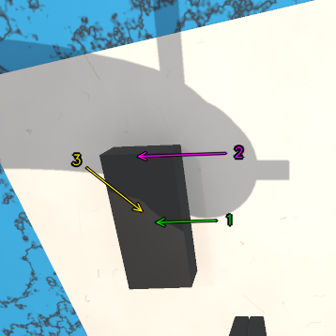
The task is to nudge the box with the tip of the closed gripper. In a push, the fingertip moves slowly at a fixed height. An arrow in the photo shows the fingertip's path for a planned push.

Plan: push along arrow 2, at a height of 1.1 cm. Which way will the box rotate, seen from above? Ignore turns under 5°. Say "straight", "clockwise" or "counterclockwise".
counterclockwise
